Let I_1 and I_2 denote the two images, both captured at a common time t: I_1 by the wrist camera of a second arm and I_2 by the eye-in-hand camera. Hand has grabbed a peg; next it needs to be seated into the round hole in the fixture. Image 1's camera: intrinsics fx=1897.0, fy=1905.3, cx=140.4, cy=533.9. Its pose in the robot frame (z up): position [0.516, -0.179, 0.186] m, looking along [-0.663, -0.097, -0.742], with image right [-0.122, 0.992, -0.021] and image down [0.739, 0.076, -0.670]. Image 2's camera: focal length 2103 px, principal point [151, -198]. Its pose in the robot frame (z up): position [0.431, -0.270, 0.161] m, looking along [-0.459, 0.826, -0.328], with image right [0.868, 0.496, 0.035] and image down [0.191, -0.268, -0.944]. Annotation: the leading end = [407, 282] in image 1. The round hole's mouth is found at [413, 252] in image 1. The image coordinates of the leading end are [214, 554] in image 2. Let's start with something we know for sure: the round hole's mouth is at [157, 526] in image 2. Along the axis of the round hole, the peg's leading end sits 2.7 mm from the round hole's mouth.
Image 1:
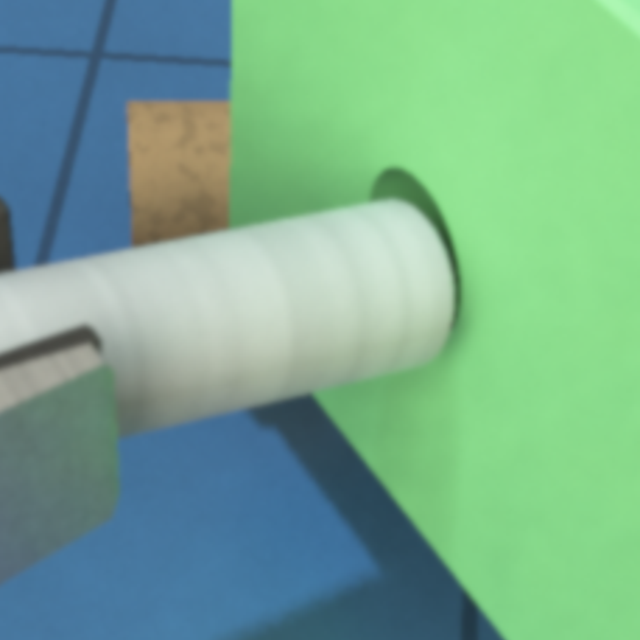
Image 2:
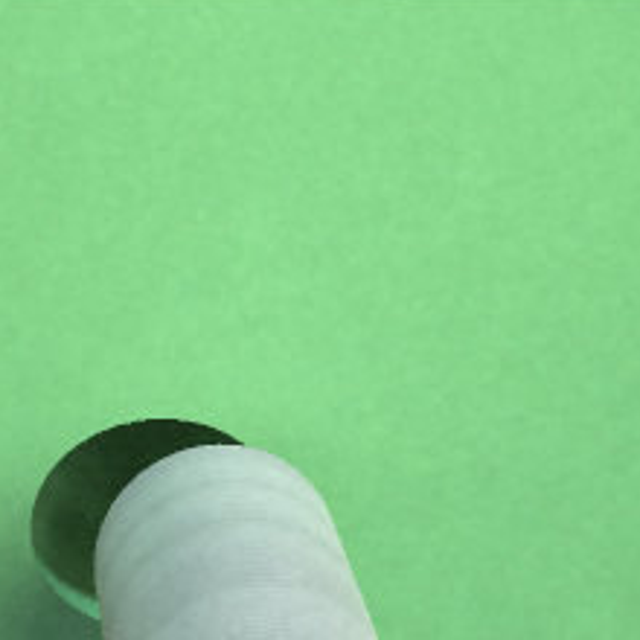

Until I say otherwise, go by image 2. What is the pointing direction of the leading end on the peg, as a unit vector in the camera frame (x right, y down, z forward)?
[-0.10, -0.15, 0.98]
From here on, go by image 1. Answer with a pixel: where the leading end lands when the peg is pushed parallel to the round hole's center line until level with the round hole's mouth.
[432, 273]
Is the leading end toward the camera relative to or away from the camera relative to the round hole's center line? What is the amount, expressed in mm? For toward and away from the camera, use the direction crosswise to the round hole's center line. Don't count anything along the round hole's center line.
Toward, 2.4 mm
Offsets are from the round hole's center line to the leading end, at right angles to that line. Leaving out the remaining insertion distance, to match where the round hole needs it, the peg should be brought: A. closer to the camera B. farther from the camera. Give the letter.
B
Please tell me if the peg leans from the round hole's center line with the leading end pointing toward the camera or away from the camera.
Away
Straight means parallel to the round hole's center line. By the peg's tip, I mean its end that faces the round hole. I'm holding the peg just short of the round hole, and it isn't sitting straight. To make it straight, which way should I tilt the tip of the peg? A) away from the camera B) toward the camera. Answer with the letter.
B
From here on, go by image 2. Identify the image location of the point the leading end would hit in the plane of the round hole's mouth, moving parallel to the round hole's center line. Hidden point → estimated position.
[211, 525]
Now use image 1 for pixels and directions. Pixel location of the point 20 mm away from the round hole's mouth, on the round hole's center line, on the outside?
[218, 319]
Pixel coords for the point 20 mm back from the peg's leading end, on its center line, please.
[217, 324]
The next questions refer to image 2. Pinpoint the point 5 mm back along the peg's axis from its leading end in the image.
[225, 595]
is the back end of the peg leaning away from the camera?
no
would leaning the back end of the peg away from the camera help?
yes
